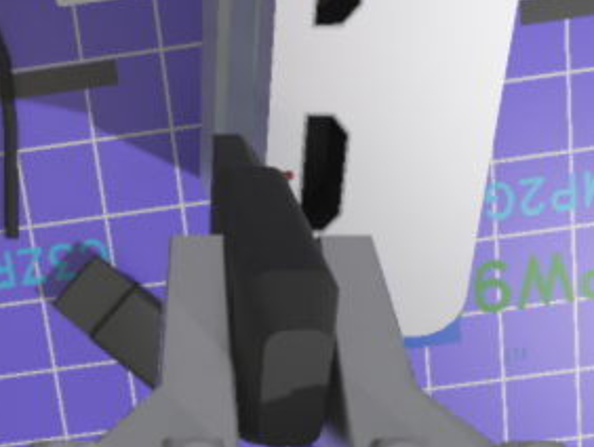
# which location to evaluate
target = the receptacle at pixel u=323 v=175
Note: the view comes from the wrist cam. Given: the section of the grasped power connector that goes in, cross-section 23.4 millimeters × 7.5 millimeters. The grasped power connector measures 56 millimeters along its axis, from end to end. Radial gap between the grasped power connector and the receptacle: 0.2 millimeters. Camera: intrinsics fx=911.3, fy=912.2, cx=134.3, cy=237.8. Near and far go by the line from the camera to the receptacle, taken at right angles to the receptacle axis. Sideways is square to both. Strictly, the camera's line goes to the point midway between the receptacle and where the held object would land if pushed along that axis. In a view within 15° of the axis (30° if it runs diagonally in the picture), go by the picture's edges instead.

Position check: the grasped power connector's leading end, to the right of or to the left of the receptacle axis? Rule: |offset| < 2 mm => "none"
left

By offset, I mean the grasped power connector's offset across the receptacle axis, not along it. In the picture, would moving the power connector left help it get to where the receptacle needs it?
No

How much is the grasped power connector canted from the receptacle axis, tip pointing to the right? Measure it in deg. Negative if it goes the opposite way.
-1

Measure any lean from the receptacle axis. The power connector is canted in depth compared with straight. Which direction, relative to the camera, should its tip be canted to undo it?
Away from the camera

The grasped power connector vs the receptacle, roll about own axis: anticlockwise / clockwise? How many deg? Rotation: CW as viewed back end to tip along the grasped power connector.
0°

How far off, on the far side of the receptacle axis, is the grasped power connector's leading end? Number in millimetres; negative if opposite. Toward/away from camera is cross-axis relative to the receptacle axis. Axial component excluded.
-11

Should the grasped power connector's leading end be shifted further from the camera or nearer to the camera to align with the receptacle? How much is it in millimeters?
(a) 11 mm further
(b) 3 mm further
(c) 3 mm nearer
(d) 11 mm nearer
a

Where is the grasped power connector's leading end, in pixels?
[232, 197]

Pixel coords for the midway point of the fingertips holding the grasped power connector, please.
[264, 269]

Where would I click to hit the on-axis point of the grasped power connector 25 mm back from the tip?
[254, 266]

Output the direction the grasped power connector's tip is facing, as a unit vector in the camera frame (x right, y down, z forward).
[-0.03, -0.44, 0.90]

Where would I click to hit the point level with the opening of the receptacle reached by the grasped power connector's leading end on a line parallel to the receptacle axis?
[222, 157]

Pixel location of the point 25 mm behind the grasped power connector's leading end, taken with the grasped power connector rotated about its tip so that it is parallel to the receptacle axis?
[248, 264]

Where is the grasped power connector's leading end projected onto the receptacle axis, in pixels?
[344, 217]
